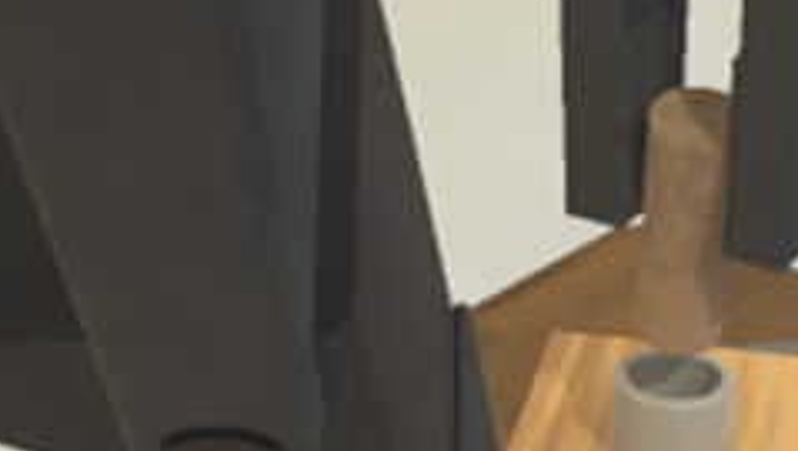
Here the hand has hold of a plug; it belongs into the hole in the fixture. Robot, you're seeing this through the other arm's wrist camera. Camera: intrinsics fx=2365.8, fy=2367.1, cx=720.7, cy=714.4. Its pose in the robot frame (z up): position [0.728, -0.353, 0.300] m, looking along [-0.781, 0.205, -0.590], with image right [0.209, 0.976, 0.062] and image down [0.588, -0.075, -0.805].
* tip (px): (677, 326)
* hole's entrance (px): (674, 375)
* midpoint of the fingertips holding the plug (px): (700, 218)
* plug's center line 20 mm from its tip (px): (691, 216)
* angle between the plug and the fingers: 14°
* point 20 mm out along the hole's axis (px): (681, 249)
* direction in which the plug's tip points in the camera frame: [-0.11, 0.63, 0.77]
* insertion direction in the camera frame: [-0.06, 0.81, 0.59]
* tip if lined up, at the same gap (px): (676, 325)
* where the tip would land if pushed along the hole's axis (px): (675, 376)

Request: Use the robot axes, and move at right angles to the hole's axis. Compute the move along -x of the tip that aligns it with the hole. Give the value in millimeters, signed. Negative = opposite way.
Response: 0

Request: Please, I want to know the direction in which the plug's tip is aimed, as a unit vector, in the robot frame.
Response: [-0.26, 0.01, -0.97]

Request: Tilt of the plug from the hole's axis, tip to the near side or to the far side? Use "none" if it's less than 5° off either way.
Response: far side

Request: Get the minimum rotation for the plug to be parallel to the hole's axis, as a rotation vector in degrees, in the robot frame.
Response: [0, -15, 0]

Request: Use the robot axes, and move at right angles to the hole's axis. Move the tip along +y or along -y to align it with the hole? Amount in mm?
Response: 0 mm

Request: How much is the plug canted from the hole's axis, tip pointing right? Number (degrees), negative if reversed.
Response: -3

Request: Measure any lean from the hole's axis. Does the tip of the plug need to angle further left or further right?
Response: Further right
